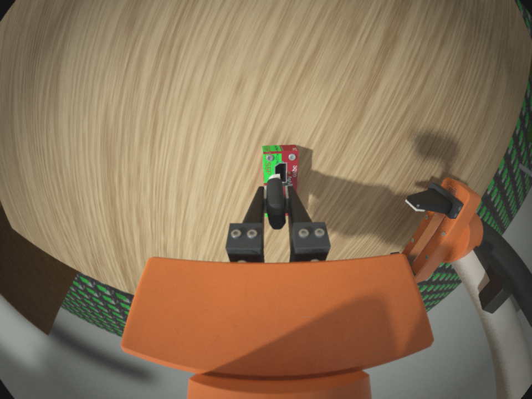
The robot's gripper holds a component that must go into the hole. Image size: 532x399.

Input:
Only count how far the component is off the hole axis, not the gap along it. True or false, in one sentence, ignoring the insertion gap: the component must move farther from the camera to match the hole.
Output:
False, it must not move farther from the camera.

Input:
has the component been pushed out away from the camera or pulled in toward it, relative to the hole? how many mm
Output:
pushed out away from the camera, 1.6 mm

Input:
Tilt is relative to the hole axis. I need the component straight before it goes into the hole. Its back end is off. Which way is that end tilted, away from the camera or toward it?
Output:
Away from the camera.

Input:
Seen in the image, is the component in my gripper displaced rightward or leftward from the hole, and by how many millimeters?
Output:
Leftward, 6.3 mm

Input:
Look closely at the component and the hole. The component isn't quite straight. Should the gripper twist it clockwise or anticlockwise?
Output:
clockwise

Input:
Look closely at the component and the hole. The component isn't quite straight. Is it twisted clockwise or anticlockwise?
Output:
anticlockwise

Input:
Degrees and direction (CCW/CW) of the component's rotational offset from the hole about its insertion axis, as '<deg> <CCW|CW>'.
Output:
6.8 CCW

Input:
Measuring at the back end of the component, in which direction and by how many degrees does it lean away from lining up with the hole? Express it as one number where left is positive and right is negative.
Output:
+5.9°

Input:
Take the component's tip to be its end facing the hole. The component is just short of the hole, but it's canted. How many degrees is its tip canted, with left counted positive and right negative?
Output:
-5.9°
